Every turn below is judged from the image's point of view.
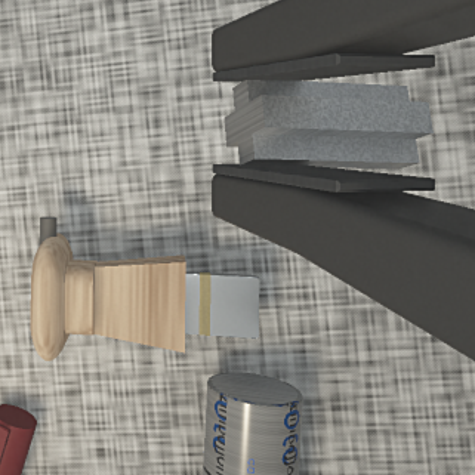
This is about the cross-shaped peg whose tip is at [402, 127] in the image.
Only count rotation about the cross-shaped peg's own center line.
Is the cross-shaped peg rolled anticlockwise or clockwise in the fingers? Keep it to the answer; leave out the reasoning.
anticlockwise
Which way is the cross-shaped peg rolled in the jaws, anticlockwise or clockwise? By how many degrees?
anticlockwise, 15°
